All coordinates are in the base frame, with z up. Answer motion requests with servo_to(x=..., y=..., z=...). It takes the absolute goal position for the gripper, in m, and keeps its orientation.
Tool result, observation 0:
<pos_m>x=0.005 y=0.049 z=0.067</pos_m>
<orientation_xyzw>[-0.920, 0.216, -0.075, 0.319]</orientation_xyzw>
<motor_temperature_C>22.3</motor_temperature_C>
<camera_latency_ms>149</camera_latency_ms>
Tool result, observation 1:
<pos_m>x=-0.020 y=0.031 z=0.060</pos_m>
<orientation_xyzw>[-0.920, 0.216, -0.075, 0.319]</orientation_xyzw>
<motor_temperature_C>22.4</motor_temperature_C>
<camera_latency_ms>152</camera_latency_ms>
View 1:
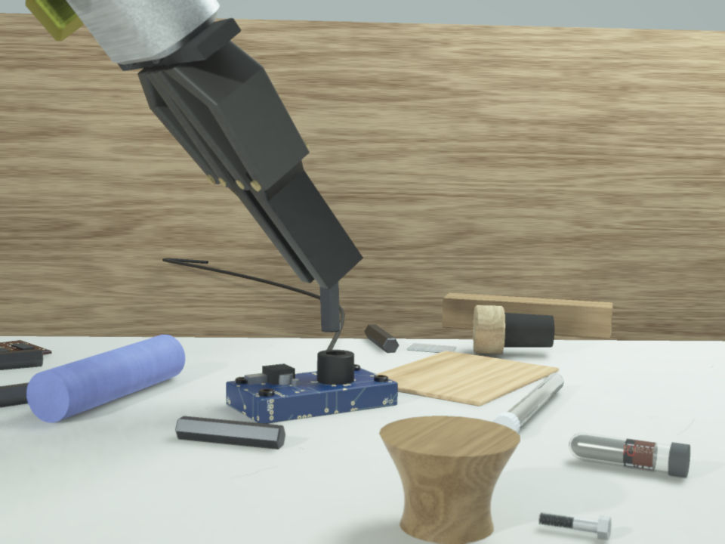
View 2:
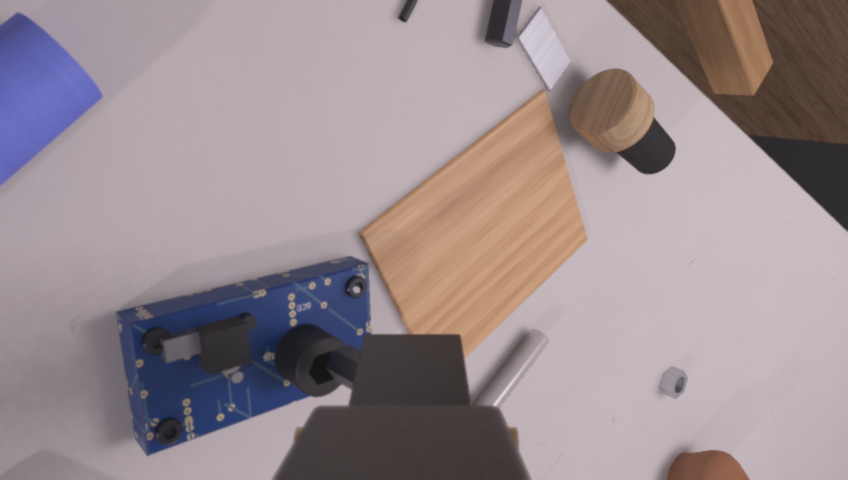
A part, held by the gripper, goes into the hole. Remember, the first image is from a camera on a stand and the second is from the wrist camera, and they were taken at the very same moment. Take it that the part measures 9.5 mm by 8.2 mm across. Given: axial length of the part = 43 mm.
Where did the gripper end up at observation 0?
x=0.005 y=0.049 z=0.067

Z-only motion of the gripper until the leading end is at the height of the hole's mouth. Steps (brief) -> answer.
Now at x=-0.020 y=0.031 z=0.060
Move by x=0.000 y=0.000 z=-0.009
x: -0.020 + 0.000 = -0.020
y: 0.031 + 0.000 = 0.031
z: 0.060 - 0.009 = 0.051
=> servo_to(x=-0.020, y=0.031, z=0.051)

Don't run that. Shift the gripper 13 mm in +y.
servo_to(x=-0.020, y=0.044, z=0.060)
